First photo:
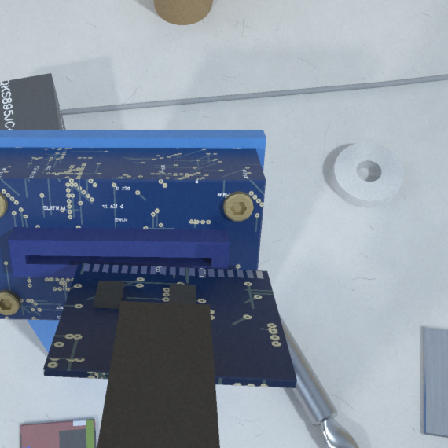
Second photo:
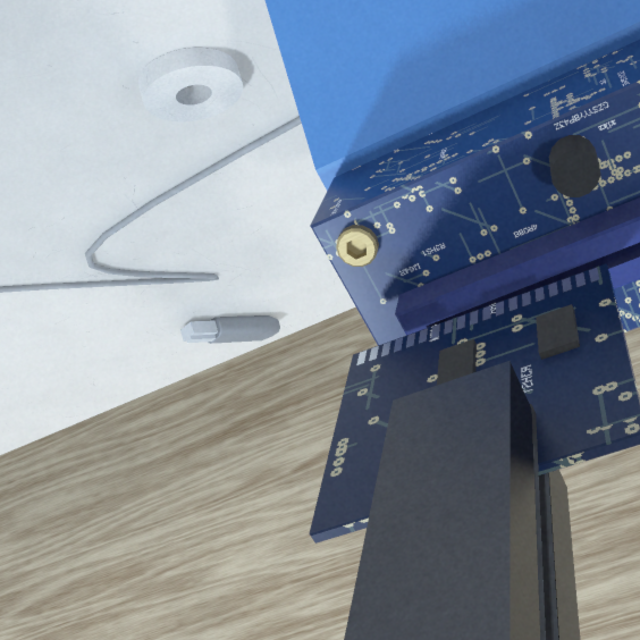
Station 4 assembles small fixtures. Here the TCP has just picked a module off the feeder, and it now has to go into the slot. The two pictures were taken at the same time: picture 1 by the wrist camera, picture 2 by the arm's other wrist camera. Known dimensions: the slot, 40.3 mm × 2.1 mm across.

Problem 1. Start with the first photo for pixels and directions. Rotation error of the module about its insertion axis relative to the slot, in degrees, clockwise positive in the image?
+2
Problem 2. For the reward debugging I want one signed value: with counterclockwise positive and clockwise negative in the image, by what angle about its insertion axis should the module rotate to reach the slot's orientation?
2°
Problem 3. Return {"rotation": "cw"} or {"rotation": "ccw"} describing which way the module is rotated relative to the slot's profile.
{"rotation": "cw"}
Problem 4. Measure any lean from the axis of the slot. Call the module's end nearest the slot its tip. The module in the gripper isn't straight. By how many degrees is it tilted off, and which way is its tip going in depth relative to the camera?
2°, tip away from the camera
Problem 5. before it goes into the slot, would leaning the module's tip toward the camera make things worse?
no
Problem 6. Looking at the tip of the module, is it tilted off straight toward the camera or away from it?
Away
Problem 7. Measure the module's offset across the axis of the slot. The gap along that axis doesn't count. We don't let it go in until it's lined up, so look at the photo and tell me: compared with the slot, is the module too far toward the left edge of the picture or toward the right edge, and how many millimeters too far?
Toward the right edge, 12 mm
